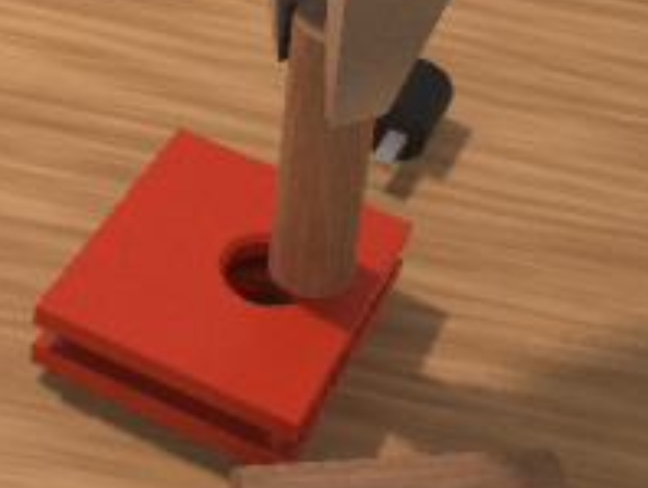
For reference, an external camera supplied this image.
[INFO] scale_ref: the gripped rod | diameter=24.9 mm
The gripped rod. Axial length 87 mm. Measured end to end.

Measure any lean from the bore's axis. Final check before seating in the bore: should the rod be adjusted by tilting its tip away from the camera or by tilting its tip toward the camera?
It should be adjusted by tilting its tip 3° away from the camera.
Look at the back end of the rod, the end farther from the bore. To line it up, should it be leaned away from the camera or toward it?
Toward it
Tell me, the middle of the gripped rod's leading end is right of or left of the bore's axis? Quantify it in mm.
Right, 12 mm
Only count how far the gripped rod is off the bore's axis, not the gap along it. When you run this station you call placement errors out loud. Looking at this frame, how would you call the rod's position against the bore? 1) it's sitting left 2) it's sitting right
2
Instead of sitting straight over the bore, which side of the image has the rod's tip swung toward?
Right
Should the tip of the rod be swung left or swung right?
It should be swung left.
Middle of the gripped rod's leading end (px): (311, 268)
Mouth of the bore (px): (268, 268)
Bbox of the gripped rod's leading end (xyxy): [268, 239, 354, 298]
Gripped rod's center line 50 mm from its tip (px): (327, 129)
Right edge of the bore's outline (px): (311, 277)
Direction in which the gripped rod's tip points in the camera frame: [-0.09, 0.85, 0.52]
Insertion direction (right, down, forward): [-0.15, 0.81, 0.57]
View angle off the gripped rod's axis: 48 deg
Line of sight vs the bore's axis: 45 deg
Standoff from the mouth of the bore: 3 mm
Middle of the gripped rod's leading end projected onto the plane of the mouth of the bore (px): (309, 274)
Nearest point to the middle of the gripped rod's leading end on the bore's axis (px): (269, 262)
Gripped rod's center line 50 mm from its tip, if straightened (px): (339, 138)
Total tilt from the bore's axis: 5 deg
